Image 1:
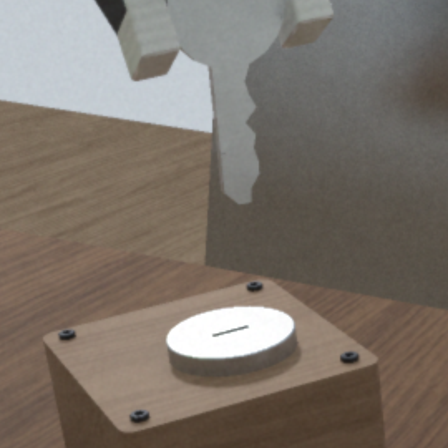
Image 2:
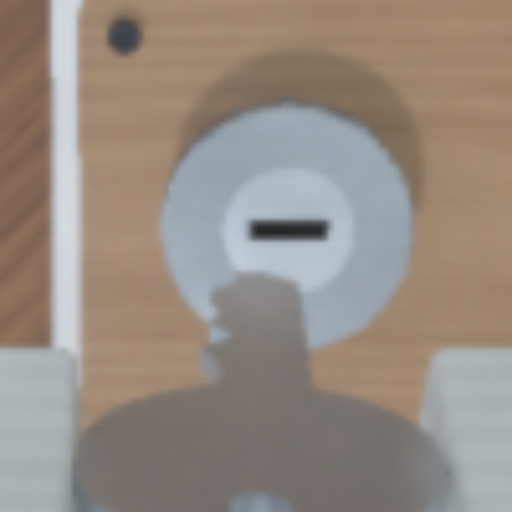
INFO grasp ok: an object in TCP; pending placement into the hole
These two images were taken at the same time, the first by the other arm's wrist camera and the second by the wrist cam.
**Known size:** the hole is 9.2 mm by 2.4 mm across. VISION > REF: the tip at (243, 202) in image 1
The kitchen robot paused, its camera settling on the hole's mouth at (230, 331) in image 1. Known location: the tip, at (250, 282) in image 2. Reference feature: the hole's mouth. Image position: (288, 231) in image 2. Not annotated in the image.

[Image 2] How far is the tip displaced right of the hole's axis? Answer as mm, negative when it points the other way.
-5
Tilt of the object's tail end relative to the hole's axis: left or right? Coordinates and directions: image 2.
left
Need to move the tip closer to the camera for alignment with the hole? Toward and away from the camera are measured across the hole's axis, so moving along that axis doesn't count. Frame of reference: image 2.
no
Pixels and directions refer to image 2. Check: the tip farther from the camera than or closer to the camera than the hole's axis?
closer
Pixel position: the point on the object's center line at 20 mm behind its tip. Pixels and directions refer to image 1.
(234, 108)
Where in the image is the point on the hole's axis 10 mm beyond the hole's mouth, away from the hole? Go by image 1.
(224, 289)
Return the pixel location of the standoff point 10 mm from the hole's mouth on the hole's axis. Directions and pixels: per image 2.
(295, 257)
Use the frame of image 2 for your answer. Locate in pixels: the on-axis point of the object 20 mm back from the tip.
(253, 361)
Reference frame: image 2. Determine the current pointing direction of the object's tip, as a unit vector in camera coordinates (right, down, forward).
[0.05, -0.14, 0.99]
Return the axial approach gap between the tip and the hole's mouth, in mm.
29
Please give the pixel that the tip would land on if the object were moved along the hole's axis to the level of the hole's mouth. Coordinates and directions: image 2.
(237, 200)
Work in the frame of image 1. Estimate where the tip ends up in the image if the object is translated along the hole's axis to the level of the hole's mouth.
(260, 329)
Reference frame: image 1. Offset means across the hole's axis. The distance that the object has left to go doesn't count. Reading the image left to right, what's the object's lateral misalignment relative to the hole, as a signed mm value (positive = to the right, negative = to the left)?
+7 mm
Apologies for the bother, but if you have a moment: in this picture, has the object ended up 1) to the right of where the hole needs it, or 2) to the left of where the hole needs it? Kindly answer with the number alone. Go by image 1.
1
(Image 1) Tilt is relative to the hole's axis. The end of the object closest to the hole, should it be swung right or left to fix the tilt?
It should be swung right.
